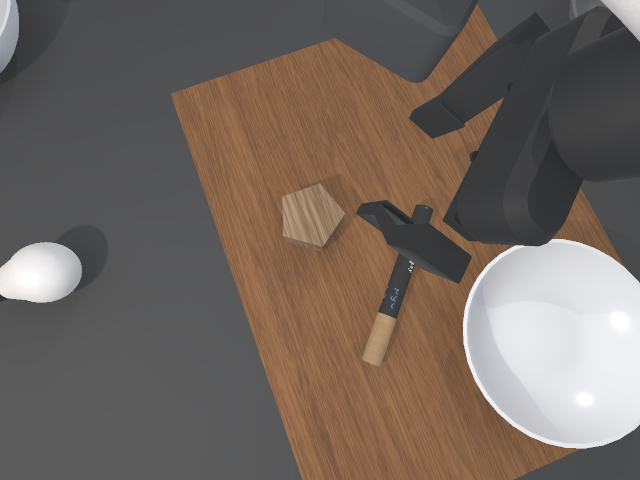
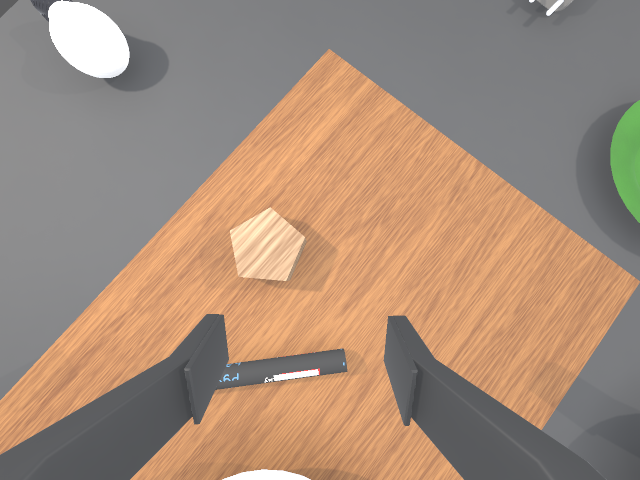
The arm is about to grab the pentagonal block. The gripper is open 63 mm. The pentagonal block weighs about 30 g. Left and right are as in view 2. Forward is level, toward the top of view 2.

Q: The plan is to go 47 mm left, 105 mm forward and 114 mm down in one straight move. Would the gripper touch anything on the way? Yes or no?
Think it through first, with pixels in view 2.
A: Path of the gripper's tip: (306, 337) to (259, 183)
Height above the table: 104 mm to -11 mm
After 141 mm, a finger hits the table at (217, 205).
Answer: Yes
